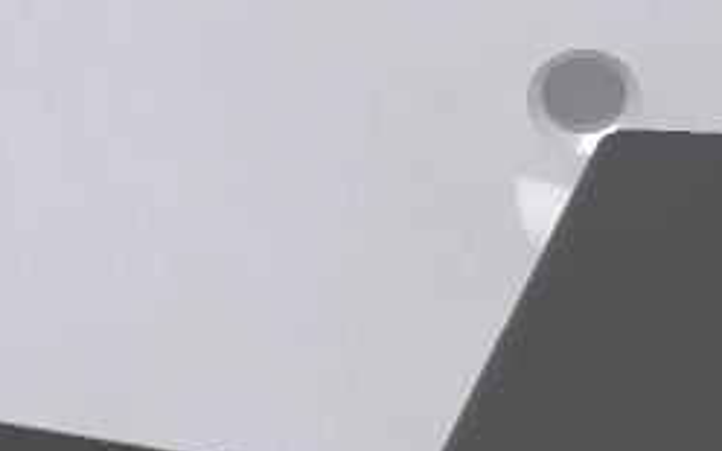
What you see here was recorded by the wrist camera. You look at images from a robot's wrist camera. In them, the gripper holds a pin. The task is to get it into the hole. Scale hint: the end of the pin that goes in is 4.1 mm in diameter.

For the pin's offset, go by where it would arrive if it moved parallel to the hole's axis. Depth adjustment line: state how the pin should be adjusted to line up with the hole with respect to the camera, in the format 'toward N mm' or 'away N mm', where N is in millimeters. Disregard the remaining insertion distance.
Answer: toward 4.0 mm
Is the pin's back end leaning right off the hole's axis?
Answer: yes
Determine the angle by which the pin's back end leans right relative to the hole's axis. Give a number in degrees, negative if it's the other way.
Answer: +22
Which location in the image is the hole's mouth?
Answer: (584, 101)
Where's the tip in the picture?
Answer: (519, 180)
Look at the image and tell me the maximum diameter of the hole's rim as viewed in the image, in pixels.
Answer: 86
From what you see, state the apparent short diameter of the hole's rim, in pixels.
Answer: 77
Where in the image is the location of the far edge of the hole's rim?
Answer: (581, 139)
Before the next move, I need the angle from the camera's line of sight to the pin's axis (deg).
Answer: 30
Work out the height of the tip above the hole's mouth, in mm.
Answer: 2.8
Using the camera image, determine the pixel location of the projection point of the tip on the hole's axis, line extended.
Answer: (583, 119)
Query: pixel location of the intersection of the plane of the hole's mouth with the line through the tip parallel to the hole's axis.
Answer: (521, 161)
